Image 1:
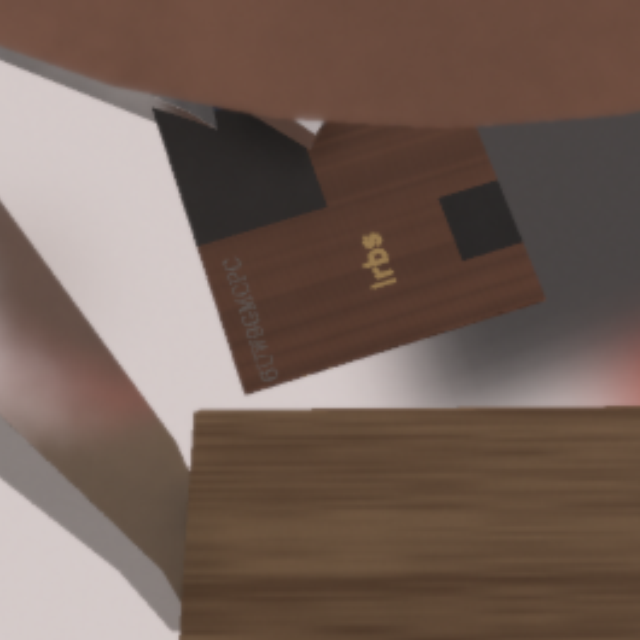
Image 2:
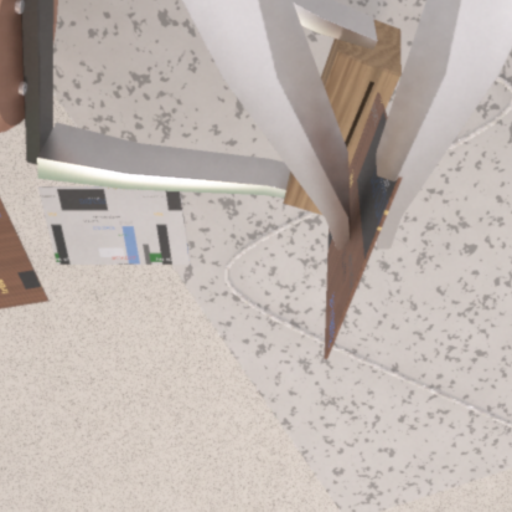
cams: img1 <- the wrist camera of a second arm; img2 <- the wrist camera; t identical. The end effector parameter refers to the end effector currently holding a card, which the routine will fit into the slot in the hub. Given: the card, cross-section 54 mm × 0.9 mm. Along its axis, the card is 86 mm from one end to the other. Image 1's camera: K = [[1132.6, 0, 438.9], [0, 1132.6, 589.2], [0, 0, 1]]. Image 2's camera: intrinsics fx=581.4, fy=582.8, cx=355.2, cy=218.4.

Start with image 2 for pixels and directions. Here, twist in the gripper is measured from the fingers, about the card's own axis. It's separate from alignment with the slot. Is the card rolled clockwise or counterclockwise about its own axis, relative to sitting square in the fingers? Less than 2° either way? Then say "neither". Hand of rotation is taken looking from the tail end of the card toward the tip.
Clockwise
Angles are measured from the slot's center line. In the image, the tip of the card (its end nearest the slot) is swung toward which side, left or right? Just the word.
left
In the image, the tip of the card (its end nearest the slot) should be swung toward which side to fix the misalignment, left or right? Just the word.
right
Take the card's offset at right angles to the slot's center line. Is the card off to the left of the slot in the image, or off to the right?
It's off to the right.
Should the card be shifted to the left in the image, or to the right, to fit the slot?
It should be shifted to the left.
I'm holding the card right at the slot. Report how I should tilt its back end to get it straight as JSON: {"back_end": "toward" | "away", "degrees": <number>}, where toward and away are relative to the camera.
{"back_end": "away", "degrees": 18.6}
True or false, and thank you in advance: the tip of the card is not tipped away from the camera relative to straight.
False
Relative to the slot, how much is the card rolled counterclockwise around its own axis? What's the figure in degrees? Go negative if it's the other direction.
-0.1
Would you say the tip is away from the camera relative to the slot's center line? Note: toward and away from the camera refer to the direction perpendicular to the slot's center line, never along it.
No
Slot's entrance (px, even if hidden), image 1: (421, 448)
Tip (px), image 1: (396, 347)
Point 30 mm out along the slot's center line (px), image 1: (421, 286)
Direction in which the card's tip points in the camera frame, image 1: [0.32, 0.91, -0.24]
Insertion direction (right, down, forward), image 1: [0.00, 0.96, -0.29]
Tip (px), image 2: (353, 160)
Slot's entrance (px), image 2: (348, 139)
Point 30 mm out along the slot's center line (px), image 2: (343, 185)
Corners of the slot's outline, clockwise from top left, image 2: (369, 82), (374, 83), (330, 188), (325, 187)
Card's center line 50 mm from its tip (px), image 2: (357, 212)
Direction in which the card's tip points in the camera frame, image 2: [-0.03, -0.40, 0.92]
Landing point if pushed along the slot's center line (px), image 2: (355, 132)
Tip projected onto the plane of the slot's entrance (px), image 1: (395, 452)
